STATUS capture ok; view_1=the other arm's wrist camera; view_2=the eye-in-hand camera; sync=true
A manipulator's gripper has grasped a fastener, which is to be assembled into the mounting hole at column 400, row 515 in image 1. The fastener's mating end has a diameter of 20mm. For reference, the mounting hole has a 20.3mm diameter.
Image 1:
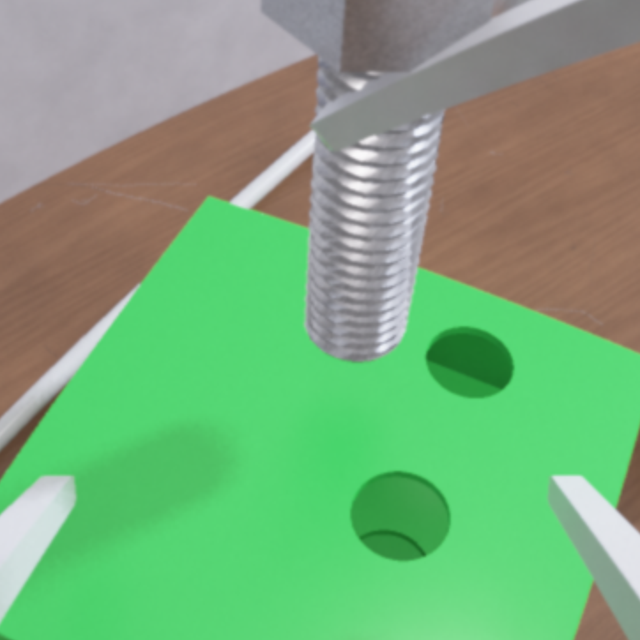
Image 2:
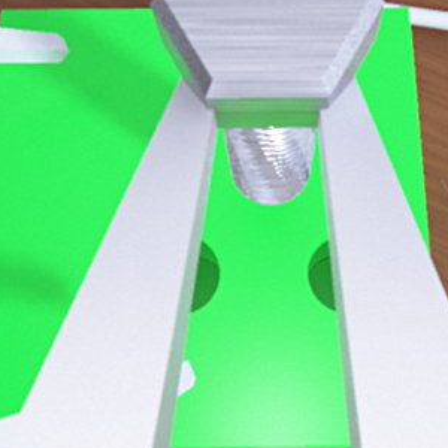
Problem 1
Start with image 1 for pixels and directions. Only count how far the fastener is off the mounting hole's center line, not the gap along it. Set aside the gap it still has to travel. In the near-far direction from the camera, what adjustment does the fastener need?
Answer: Move it nearer the camera.
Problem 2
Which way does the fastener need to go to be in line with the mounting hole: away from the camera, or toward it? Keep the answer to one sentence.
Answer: It needs to go toward the camera.
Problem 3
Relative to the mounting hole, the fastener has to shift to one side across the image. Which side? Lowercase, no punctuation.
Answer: right
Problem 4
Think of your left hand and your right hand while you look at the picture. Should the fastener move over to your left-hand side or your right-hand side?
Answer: It should move over to the right-hand side.
